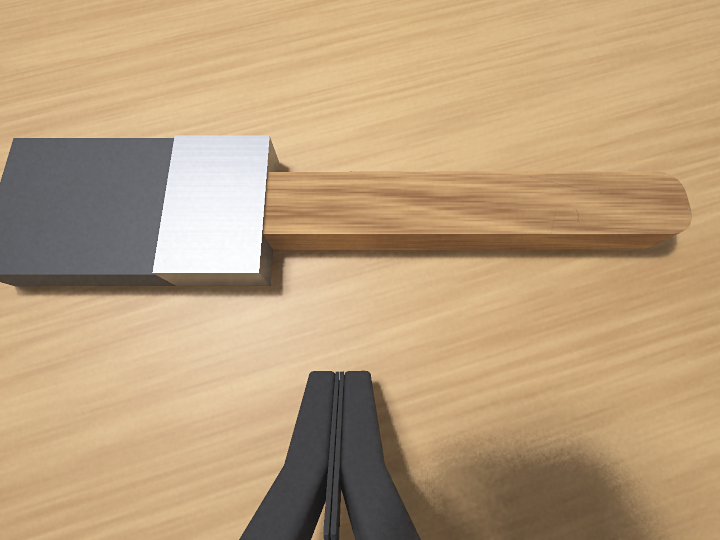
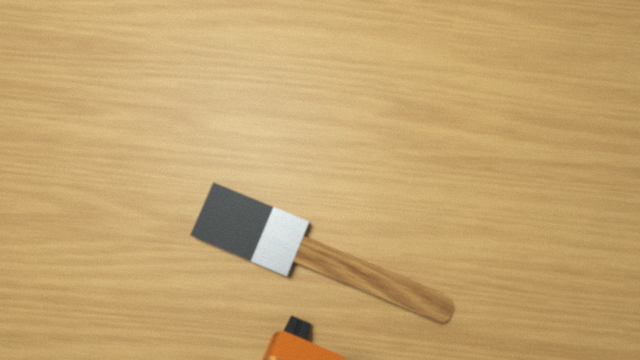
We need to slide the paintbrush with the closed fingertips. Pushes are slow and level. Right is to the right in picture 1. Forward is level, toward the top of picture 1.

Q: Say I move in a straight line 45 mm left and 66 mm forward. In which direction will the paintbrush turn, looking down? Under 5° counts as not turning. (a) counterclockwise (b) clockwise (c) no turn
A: b
